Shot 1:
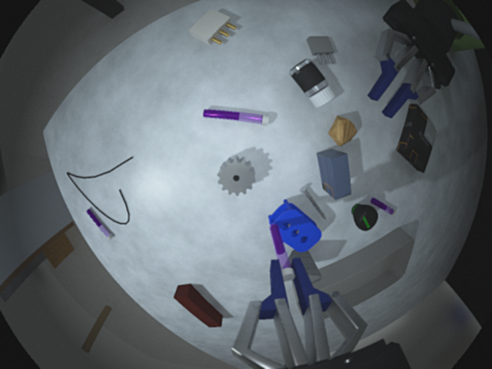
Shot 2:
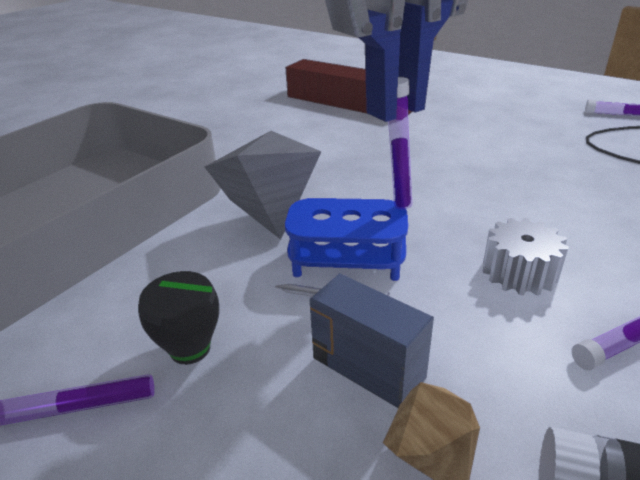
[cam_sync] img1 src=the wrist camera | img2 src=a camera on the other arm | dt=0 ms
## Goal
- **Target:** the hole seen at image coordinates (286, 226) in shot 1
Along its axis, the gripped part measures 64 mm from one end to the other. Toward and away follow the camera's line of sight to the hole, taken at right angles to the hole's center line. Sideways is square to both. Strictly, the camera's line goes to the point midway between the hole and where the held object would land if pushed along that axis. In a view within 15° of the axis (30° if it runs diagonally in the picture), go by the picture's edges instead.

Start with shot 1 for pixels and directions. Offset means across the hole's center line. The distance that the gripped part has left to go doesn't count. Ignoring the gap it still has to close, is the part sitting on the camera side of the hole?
Yes
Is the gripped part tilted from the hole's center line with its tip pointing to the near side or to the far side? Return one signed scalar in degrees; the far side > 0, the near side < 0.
-7
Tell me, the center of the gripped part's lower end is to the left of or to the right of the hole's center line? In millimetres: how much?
Left, 12.5 mm
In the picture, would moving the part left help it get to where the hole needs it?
No
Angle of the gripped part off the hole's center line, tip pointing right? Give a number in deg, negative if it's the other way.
0
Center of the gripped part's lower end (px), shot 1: [273, 226]
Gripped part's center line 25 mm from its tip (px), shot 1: [278, 243]
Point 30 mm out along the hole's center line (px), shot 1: [292, 243]
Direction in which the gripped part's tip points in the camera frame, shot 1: [-0.05, -0.42, 0.90]
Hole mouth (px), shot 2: [381, 215]
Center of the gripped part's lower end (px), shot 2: [403, 205]
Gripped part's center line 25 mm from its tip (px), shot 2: [400, 160]
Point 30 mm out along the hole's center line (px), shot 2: [383, 162]
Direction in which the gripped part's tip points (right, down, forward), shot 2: [0.14, 0.84, 0.52]
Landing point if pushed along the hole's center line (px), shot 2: [403, 208]
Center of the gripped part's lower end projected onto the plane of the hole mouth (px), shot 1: [273, 225]
